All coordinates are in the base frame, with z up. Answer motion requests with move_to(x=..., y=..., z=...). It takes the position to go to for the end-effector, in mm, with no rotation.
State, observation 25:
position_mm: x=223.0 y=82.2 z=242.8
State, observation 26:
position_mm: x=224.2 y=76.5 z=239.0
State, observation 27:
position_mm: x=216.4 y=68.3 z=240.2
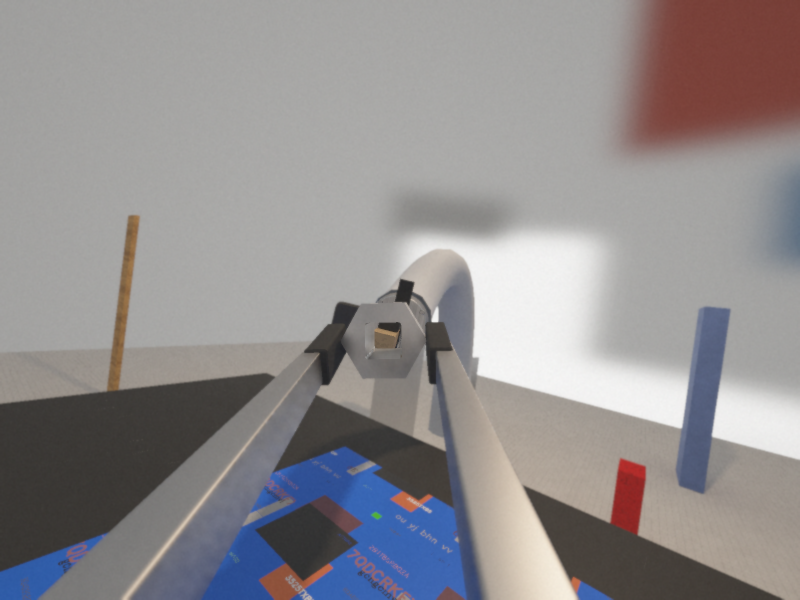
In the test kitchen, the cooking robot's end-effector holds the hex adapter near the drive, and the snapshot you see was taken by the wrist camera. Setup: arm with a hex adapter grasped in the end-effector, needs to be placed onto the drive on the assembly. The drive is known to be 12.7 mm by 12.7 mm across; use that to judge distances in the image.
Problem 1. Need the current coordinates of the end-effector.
x=216.4 y=68.3 z=240.2
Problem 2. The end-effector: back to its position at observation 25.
move_to(x=223.0, y=82.2, z=242.8)
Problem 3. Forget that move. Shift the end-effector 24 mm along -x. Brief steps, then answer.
Now at x=216.4 y=68.3 z=240.2
Move by x=-24.0 y=0.0 z=0.0
x: 216.4 - 24.0 = 192.4
y: 68.3 + 0.0 = 68.3
z: 240.2 + 0.0 = 240.2
Answer: move_to(x=192.4, y=68.3, z=240.2)
